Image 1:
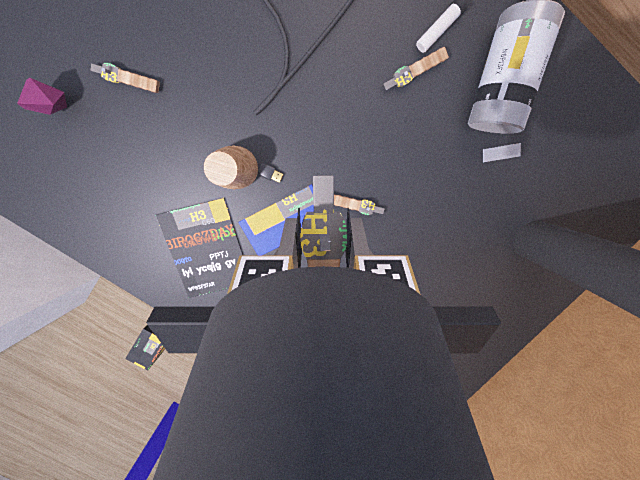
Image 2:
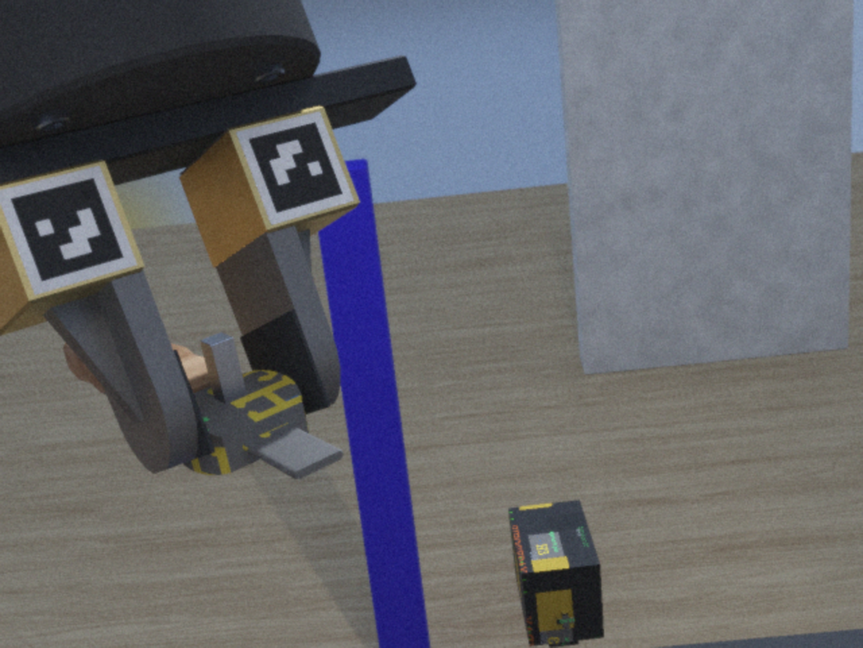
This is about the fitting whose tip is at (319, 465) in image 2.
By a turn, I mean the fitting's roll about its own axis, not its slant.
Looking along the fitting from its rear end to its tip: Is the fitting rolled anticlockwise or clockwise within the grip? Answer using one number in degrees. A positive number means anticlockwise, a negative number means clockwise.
-3
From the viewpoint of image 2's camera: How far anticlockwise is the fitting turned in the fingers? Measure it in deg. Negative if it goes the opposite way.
3
